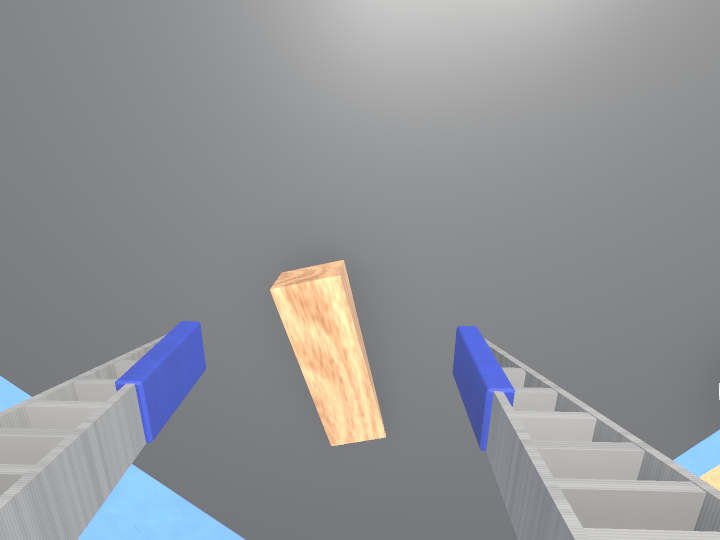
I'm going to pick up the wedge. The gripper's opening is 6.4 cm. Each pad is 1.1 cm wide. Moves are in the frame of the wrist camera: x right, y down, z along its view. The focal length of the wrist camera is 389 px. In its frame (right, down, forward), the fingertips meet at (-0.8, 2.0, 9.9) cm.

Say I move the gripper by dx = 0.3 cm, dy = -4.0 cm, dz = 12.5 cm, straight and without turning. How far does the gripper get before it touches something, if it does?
About 11.4 cm

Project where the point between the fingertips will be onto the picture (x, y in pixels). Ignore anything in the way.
(351, 236)

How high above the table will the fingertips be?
-1.8 cm

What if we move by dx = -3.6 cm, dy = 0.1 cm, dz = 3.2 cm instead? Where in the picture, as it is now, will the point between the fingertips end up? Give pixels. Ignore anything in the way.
(231, 332)

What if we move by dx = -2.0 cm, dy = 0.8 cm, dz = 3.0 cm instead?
(276, 355)

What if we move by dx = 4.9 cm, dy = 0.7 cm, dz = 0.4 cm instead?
(512, 371)

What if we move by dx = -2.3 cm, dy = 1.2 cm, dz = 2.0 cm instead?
(257, 374)

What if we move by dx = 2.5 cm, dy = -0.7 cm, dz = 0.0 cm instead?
(426, 321)

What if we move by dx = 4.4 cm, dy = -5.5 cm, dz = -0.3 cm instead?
(505, 130)

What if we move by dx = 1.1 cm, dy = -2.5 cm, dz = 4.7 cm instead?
(366, 256)
